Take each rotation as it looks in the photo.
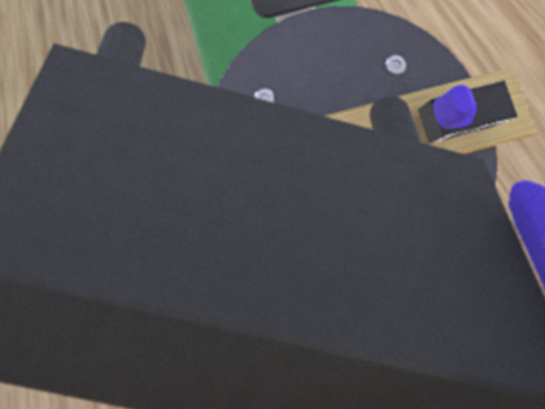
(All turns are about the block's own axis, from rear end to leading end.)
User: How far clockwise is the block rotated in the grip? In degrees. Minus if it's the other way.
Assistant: 18
